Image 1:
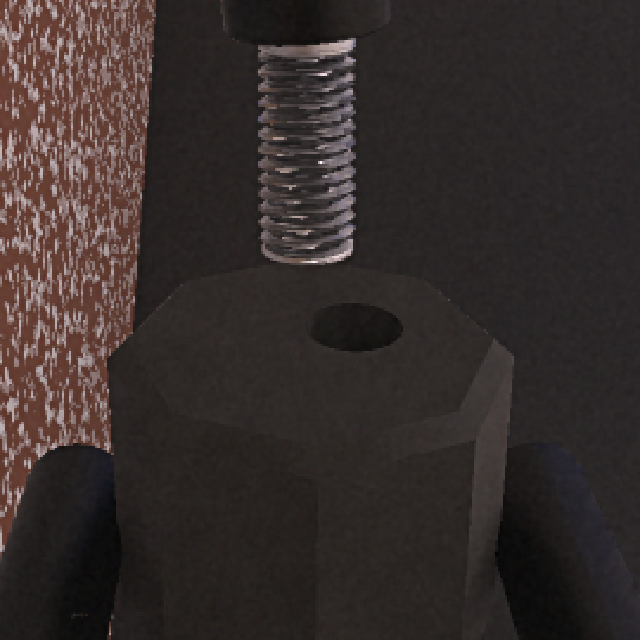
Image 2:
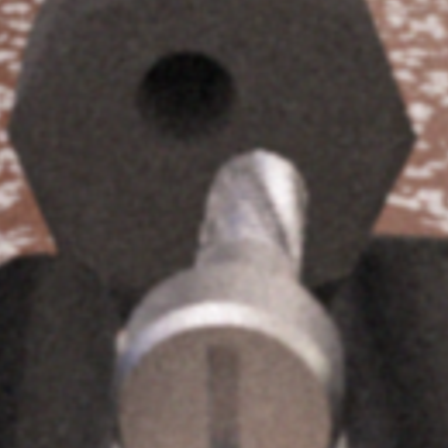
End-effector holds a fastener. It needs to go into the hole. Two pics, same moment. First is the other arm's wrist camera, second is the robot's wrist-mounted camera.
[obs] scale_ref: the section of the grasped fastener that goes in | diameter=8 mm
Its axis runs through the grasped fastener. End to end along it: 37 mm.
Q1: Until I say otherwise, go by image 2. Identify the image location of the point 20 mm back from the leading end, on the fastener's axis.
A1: x=241, y=303
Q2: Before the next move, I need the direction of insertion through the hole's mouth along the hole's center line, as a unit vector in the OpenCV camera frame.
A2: [-0.02, -0.23, 0.97]
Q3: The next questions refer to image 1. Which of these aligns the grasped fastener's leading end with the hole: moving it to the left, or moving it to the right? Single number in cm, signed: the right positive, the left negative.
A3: 0.42
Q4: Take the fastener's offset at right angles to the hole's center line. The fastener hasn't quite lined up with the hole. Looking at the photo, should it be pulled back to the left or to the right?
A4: It should be pulled back to the right.
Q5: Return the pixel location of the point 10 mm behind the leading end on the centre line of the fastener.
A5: x=306, y=136
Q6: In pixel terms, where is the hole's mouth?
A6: x=353, y=326
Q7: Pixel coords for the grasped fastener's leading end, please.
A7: x=307, y=251
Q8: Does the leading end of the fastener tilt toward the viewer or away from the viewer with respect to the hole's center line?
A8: Toward
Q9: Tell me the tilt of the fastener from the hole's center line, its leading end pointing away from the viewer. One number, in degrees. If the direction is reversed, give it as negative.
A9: -6
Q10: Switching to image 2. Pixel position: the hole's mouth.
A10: x=187, y=98
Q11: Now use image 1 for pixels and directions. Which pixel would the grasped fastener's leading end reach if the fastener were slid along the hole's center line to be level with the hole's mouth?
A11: x=306, y=360
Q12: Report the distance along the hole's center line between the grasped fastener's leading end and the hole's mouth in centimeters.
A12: 1.06 cm
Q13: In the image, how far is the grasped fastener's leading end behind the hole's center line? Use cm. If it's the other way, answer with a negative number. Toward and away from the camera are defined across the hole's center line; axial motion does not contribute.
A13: -0.61
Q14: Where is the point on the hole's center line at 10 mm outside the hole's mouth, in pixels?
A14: x=356, y=227
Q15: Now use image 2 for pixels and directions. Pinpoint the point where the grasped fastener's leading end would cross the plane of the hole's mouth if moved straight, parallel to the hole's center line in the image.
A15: x=252, y=148
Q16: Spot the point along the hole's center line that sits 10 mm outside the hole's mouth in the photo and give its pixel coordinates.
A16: x=188, y=140
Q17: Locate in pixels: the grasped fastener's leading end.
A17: x=258, y=195
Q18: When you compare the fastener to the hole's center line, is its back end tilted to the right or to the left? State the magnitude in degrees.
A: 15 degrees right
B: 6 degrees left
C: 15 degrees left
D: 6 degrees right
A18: B
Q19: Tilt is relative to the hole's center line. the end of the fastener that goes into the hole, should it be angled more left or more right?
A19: left
